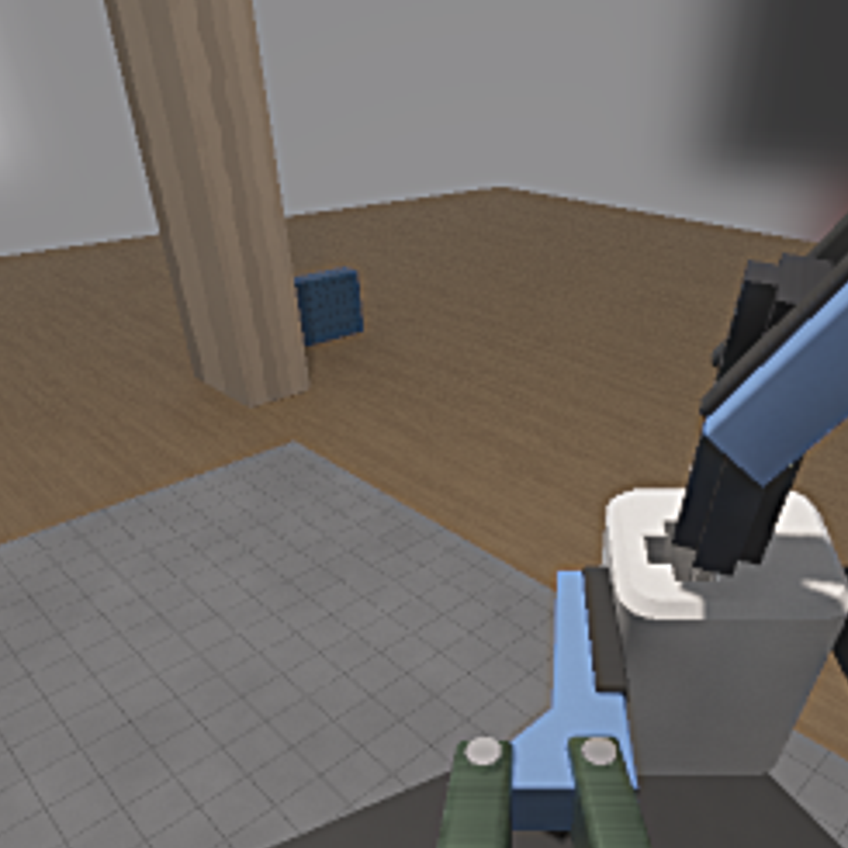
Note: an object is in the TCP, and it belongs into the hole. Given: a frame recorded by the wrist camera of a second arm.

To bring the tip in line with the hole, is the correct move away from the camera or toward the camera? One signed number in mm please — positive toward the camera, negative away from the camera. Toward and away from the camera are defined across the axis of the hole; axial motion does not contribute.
-5.8
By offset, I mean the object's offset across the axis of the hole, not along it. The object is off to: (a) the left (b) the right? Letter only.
b
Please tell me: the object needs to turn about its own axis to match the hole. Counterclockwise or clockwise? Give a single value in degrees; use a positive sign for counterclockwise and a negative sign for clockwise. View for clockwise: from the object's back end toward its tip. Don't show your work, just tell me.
+17
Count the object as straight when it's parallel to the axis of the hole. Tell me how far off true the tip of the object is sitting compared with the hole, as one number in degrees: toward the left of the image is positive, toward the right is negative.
3°
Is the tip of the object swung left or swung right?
It's swung left.
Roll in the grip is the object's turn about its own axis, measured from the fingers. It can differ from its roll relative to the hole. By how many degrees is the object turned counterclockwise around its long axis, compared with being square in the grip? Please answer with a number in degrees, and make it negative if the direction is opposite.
0
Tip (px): [717, 542]
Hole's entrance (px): [689, 548]
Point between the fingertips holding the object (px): [738, 410]
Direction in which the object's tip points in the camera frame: [-0.05, 0.71, 0.70]
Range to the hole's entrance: 13.0 cm
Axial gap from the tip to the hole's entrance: 8.1 mm
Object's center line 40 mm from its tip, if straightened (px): [779, 301]
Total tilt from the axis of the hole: 3 degrees
